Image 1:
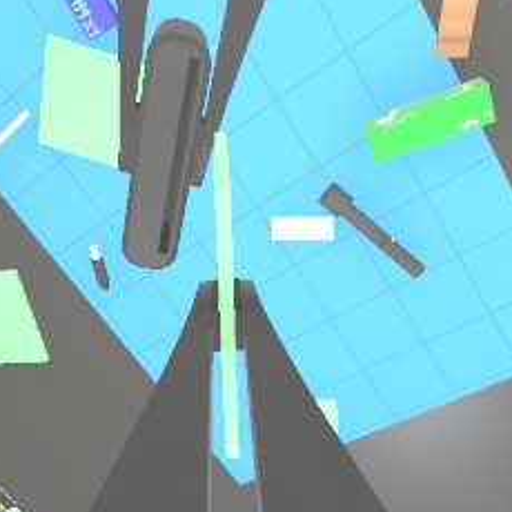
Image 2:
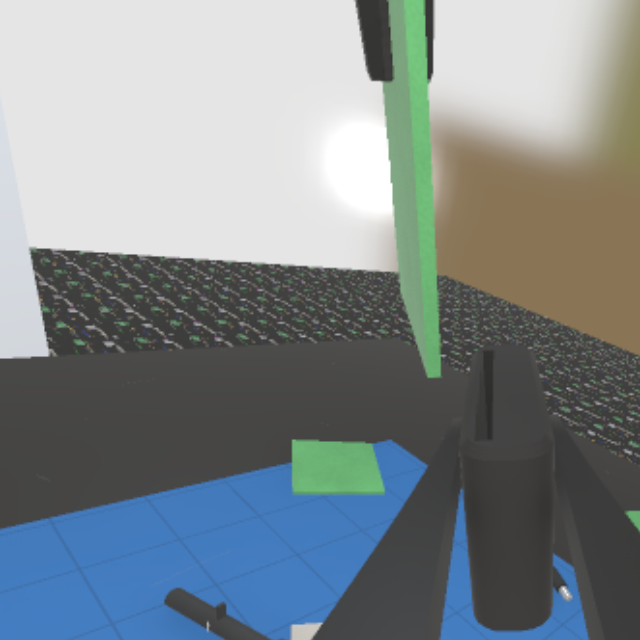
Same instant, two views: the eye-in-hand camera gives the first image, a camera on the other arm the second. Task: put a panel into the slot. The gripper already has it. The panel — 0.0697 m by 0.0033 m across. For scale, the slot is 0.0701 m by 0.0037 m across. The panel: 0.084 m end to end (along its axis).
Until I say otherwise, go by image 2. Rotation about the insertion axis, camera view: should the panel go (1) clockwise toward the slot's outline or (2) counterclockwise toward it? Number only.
1
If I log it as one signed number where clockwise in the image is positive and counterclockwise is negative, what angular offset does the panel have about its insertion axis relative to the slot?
-13.8°
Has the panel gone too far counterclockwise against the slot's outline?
Yes
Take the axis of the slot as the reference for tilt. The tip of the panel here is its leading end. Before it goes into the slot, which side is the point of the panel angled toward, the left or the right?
It's angled toward the left.
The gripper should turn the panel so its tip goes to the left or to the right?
So the tip goes to the right.
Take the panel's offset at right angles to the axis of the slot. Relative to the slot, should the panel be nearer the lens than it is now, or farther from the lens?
Nearer
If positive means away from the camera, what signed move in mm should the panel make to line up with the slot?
-19.6 mm
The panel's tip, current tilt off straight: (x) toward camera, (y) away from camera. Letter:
y
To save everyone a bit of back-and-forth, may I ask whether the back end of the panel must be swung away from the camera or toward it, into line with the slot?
Away
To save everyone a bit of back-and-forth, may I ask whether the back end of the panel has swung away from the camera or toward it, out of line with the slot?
Toward
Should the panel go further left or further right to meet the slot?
right
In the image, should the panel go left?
No
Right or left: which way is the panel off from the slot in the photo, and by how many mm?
Left, 17.9 mm
